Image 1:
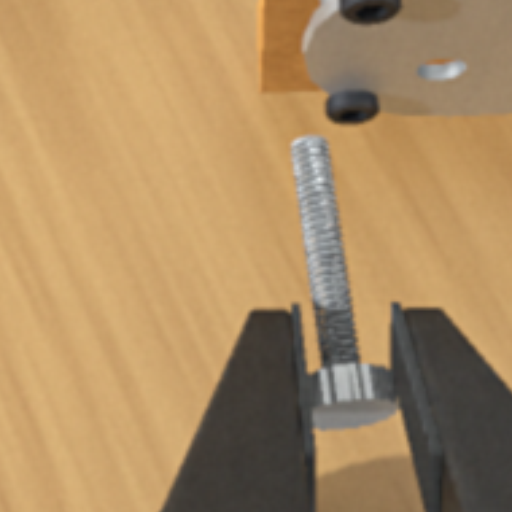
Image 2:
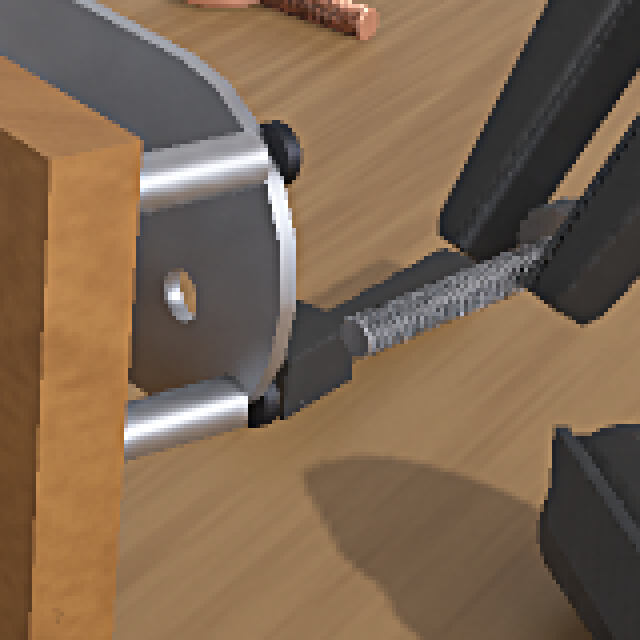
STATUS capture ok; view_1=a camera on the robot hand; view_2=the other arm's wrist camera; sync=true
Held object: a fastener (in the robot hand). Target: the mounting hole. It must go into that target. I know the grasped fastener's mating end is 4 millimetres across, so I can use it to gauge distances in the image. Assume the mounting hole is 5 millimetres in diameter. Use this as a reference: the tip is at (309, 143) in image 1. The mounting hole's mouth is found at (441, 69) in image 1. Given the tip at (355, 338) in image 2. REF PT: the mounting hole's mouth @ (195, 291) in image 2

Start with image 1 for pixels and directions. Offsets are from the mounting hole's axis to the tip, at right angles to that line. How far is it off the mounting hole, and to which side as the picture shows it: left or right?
13.9 mm to the left
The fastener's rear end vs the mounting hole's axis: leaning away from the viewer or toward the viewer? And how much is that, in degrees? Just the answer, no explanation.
toward, 4 degrees
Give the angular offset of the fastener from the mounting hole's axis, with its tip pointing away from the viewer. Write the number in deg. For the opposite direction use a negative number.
+4
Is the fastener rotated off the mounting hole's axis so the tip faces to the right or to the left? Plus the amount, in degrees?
left, 4 degrees
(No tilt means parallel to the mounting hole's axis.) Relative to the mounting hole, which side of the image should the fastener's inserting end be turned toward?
Right
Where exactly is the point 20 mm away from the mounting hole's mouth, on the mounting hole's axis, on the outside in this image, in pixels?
(461, 255)
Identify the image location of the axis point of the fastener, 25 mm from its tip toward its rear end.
(343, 380)
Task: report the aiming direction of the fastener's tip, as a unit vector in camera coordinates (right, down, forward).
[-0.11, -0.89, 0.44]
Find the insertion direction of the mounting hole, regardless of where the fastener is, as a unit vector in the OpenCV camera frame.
[-0.05, -0.93, 0.36]
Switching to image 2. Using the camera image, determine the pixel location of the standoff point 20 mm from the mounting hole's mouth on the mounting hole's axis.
(365, 248)
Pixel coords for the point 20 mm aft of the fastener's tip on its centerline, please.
(516, 271)
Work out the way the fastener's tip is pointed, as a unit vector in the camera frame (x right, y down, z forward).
[-0.83, 0.29, -0.48]
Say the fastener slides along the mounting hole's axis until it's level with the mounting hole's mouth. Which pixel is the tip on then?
(289, 356)
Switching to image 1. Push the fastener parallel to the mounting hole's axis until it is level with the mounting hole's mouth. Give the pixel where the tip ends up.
(304, 77)
